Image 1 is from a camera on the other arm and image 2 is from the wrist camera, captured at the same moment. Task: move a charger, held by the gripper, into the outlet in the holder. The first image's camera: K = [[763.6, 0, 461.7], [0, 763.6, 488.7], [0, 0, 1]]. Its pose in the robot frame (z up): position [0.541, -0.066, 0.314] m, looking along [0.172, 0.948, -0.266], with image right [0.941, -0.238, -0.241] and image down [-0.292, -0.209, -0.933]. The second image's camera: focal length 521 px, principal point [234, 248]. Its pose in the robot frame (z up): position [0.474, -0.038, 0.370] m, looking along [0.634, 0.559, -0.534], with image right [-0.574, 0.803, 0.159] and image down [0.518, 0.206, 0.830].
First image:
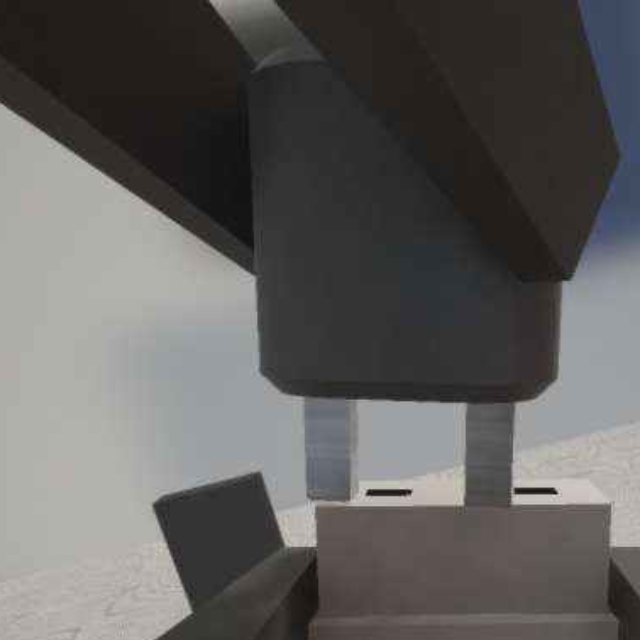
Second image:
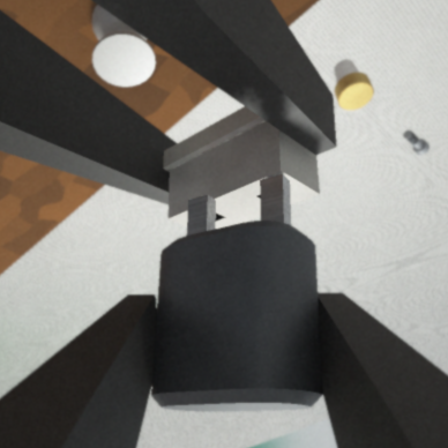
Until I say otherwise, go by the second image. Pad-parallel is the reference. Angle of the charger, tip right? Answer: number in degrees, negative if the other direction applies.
+1
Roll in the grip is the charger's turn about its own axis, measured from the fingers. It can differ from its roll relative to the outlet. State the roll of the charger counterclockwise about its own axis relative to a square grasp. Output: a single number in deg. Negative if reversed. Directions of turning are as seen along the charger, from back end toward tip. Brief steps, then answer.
Across its tip, its midline runs from [192, 201] to [286, 175]
Square in the fingers, that would run from [182, 188] to [291, 189]
So it's rolled about 31° counterclockwise
Final answer: +31
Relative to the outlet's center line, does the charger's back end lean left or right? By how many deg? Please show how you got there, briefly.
Tip at [237, 189]
50 mm back along its center line: [234, 387]
If it were straight, that would be at [240, 387]
The difference has a component of 5.6 px left
At about 4.45 px/mm, that's 5.6 / 4.45 = 1.3 mm
Its back end leans asin(1.3 / 50) = 1° that way, so its tip points right
Final answer: 1 degree left
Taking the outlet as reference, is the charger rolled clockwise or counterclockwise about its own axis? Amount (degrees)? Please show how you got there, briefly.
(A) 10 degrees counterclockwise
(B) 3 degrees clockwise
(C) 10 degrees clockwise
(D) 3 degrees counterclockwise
Across its tip, its midline runs from [192, 201] to [286, 175]
Matched to the outlet, that would run from [198, 204] to [280, 171]
So it's rolled about 10° clockwise
Final answer: C
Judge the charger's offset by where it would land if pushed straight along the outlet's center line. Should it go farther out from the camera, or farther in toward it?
Farther out from the camera, 12.5 mm.
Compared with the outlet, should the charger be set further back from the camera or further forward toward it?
Further back
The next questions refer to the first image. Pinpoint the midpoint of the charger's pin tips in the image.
[409, 502]
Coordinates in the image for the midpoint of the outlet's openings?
[461, 491]
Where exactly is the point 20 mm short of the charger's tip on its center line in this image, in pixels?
[410, 356]
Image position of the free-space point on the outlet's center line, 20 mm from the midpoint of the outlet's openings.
[461, 357]
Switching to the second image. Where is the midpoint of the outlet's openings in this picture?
[240, 207]
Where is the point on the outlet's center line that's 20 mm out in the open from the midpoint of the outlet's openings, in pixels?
[241, 274]
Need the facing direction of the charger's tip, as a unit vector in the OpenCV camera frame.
[0.01, -0.93, 0.36]
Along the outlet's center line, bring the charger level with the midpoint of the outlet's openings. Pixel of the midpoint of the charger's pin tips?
[237, 186]
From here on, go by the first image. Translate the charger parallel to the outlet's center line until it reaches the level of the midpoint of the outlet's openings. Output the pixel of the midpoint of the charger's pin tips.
[409, 507]
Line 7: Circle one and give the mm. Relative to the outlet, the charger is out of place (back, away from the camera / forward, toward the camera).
Forward, toward the camera, 10.0 mm
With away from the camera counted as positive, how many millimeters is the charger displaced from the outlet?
-10.0 mm
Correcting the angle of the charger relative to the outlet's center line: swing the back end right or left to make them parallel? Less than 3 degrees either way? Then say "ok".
ok
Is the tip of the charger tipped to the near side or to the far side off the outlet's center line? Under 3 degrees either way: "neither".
neither
